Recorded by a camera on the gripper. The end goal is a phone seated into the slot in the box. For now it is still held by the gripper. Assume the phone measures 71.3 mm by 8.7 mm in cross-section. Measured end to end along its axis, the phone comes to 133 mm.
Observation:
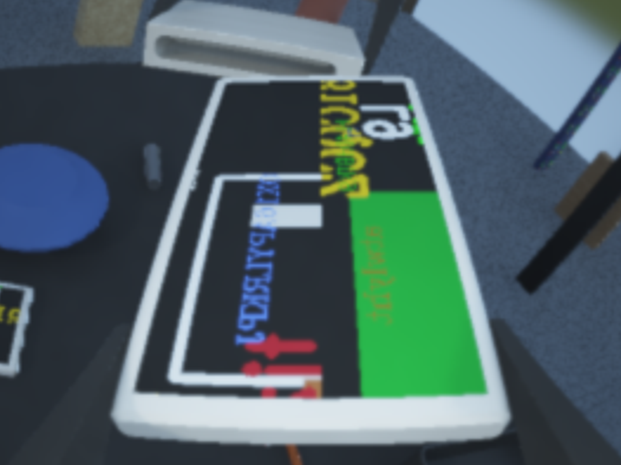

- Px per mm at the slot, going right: 2.6
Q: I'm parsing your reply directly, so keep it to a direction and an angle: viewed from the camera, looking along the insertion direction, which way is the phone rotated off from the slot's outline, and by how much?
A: counterclockwise 12°
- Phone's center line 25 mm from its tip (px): (314, 118)
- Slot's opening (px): (244, 58)
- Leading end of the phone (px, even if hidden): (315, 85)
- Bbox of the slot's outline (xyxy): [155, 35, 334, 84]
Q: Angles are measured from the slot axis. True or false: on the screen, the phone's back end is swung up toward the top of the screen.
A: False
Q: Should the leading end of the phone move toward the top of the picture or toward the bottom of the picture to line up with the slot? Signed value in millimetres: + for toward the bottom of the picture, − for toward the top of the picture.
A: -6.4
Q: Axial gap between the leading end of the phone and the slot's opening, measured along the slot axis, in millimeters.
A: Hard to tell at this size: roughly 5 to 26 mm. A closer look would settle it.
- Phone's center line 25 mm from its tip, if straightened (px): (315, 107)
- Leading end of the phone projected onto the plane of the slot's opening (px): (315, 73)
